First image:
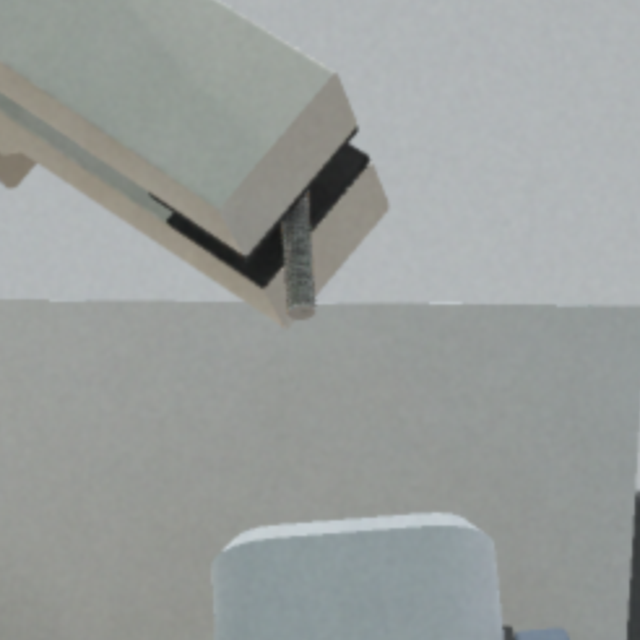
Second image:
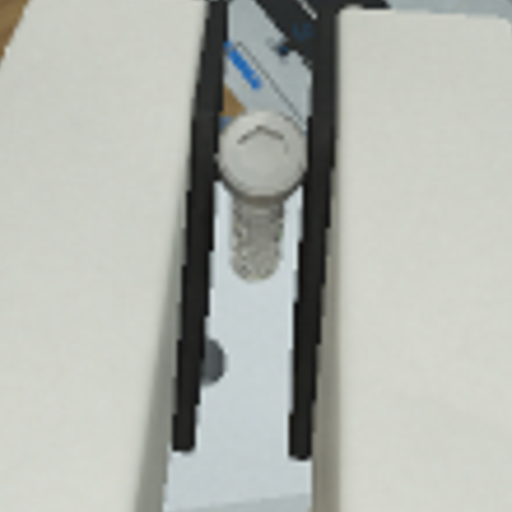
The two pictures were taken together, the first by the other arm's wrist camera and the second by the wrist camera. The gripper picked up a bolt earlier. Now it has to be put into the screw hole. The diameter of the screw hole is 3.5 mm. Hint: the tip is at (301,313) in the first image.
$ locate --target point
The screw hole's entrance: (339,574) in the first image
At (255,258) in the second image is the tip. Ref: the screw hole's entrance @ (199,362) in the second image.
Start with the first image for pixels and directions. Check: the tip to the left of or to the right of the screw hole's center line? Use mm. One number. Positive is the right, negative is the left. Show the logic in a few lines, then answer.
Tip at (301,313), screw hole at (339,574)
Gap along the axis ≈ 27.2 mm
Pushed straight in, it lands at (317,565)
Its miss has a component of 21.7 px to the left
Scale that way ≈ 10.42 px/mm
Offset = 21.7 / 10.42 = 2.1 mm
Final answer: -2.1
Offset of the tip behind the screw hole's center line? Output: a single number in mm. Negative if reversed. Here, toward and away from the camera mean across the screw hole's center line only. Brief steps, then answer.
The first image: tip at (301,313), screw hole at (339,574)
The second image: tip at (255,258), screw hole at (199,362)
Let g be the gap along the axis, d the offset away from the first image's camera, and s the offset to the right in the first image
s ≈ -2.1 mm
In the first image it looks 26.4 mm out along the axis: 0.93 g - 0.36 d = 26.4
In the second image it looks 3.1 mm across the axis (right is positive): -0.99 d - 0.15 s = 3.1
Solving: g = 27.3 mm, d = -2.8 mm
Final answer: -2.8
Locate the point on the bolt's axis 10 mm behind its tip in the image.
(296,226)
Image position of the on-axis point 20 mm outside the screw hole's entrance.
(327,388)
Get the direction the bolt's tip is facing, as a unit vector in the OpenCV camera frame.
[0.04, 0.95, -0.32]
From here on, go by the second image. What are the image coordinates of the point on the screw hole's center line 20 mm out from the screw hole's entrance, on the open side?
(200,269)
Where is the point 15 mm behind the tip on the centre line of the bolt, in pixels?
(261,166)
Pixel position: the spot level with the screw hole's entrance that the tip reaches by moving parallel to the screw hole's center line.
(245,386)
